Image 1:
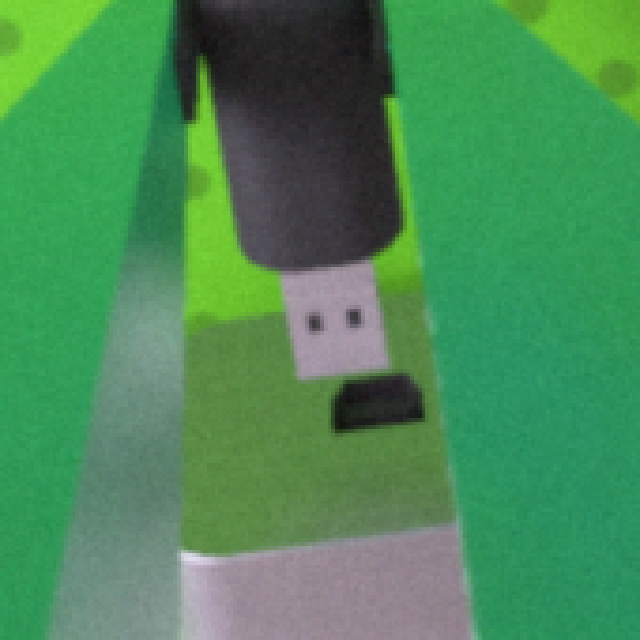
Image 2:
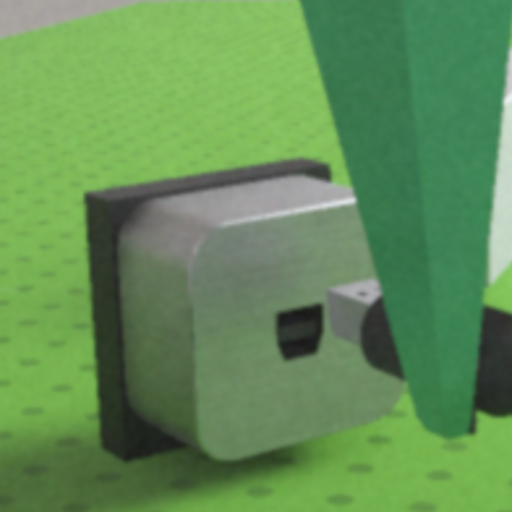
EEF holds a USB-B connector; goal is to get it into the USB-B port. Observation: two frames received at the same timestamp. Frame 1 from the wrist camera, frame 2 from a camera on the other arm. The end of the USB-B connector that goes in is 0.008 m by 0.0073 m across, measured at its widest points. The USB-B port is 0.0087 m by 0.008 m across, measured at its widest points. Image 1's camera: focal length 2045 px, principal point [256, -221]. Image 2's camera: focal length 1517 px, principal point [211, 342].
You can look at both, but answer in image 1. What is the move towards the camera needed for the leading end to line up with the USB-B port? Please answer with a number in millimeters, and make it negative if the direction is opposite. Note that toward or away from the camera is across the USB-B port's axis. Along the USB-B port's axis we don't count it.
-5.6

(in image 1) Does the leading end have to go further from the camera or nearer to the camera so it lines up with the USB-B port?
further

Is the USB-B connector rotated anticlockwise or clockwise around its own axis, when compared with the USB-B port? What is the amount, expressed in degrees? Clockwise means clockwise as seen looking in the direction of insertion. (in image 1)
0 degrees

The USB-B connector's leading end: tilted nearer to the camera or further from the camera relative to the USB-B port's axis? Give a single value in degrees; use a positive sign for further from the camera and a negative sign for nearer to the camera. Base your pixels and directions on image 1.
0
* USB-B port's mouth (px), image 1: [376, 401]
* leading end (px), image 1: [342, 351]
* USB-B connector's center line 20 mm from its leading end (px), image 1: [308, 155]
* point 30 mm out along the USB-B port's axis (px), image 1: [324, 118]
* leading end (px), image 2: [348, 308]
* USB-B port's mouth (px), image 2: [300, 332]
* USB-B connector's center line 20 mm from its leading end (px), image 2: [437, 340]
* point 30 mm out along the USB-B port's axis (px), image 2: [429, 383]
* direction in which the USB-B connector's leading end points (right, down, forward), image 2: [-0.52, -0.24, 0.82]
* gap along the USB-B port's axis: 9.8 mm
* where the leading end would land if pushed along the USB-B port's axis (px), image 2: [309, 294]
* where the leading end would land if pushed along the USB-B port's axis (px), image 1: [360, 442]

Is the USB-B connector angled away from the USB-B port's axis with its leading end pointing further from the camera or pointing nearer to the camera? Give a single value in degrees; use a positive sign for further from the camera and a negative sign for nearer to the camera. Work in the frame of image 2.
1
